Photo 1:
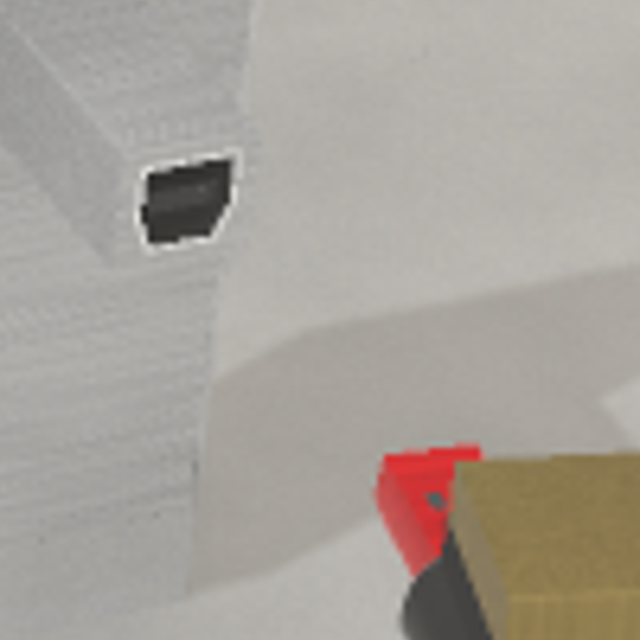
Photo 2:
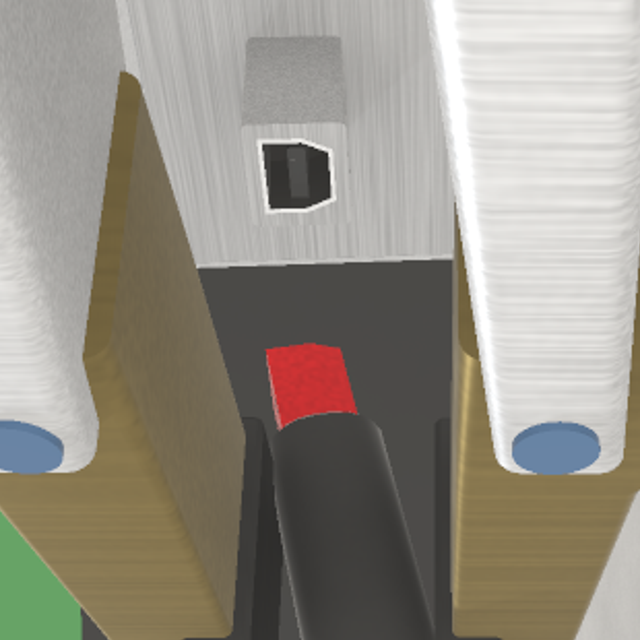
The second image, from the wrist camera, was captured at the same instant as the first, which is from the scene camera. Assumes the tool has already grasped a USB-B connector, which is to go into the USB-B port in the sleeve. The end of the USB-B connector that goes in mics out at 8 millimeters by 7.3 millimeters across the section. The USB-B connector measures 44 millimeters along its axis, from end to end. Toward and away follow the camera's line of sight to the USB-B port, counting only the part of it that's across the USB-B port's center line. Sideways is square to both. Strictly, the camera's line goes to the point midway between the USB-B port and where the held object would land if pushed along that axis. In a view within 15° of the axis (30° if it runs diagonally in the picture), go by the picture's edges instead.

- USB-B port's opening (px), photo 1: (186, 202)
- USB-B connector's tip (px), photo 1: (421, 480)
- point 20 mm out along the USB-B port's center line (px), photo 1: (304, 337)
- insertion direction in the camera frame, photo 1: [-0.35, -0.42, 0.84]
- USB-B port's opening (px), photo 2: (298, 176)
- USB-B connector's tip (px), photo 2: (305, 372)
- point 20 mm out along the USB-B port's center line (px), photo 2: (298, 268)
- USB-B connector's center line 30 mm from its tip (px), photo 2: (361, 611)
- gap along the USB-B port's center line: 38.9 mm
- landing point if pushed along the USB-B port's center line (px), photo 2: (303, 176)
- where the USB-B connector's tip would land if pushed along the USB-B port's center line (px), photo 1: (185, 209)
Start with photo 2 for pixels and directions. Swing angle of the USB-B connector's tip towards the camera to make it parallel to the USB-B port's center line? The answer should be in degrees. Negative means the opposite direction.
-6
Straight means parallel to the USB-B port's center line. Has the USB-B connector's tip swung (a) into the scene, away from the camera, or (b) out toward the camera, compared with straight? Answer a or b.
b
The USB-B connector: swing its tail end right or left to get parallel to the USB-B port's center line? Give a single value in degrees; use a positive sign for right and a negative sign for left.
-9
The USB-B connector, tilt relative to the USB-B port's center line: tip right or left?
left
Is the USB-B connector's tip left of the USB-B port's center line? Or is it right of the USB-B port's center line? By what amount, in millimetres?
right, 0.7 mm
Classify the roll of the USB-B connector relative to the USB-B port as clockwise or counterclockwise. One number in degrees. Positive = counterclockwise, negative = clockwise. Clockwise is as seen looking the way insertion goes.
0
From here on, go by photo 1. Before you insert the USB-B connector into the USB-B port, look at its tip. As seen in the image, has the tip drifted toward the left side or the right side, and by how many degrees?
The right side, 11 degrees
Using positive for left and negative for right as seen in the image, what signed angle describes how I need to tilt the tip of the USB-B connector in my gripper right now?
11°
